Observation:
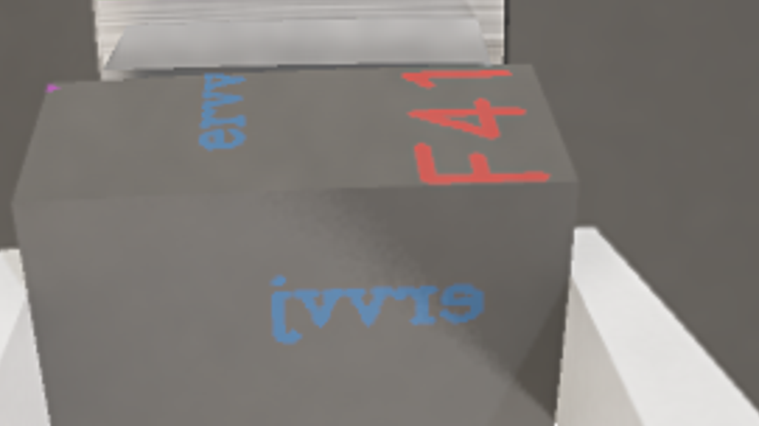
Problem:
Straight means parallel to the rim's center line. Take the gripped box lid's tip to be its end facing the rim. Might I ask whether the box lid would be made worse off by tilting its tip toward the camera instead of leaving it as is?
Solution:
Yes
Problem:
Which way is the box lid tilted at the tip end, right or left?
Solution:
Left
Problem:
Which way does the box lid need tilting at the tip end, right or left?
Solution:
Right
